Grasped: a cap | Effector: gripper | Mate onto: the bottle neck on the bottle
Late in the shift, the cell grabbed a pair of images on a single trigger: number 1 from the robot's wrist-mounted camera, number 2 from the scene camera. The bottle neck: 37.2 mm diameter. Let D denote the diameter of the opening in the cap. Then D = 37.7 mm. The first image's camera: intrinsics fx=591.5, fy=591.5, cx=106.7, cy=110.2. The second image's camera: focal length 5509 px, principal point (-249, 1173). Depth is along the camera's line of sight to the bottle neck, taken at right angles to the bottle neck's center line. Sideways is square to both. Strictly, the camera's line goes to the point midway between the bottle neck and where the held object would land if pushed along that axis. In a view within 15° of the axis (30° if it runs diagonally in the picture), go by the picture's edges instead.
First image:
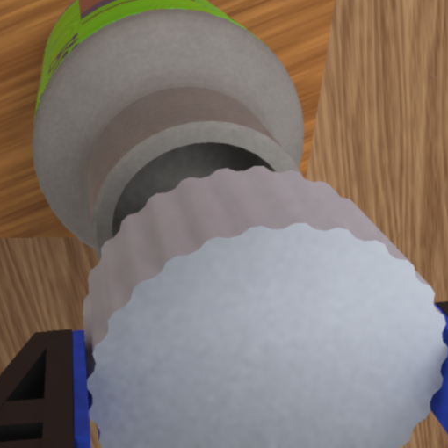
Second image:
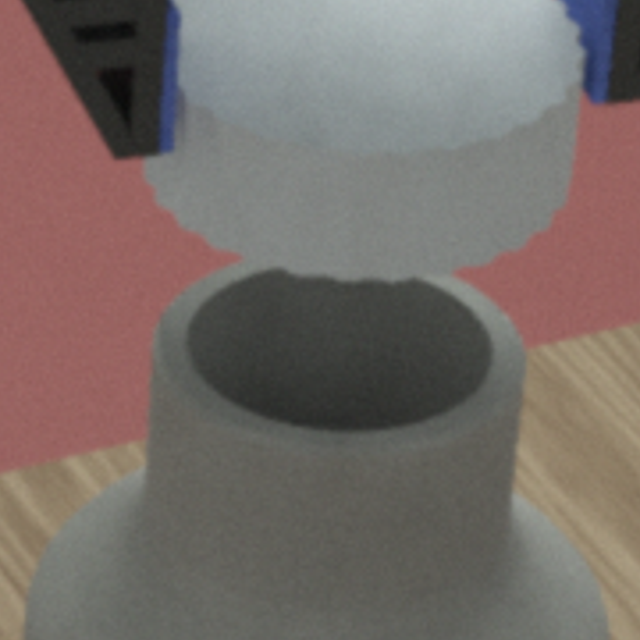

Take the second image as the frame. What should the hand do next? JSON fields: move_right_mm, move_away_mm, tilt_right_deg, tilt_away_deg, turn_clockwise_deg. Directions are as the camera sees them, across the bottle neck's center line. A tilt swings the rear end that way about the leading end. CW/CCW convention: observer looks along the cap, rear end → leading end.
{"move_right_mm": -0.2, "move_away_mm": 0.0, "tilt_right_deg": 0, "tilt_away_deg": 0, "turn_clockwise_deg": 0}

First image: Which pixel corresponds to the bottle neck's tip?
(202, 226)

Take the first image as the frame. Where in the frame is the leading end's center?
(236, 305)

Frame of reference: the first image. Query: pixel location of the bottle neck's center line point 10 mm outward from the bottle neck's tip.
(216, 260)

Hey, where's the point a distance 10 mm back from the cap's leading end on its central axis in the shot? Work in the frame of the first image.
(259, 359)

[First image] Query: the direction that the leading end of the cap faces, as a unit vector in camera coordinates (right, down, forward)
[-0.07, -0.33, 0.94]

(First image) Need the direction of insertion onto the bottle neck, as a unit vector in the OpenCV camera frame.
[-0.07, -0.33, 0.94]

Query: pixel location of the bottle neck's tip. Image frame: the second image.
(339, 345)

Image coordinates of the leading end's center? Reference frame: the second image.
(355, 165)

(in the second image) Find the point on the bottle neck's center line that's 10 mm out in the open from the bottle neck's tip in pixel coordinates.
(346, 259)

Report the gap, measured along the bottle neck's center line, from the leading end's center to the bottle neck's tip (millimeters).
20.6 mm

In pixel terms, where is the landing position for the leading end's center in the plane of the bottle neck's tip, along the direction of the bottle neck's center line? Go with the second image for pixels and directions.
(341, 345)

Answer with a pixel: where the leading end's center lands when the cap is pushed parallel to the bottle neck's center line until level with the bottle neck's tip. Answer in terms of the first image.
(203, 226)

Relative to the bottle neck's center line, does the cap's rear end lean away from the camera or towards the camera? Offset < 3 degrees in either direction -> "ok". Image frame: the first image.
ok
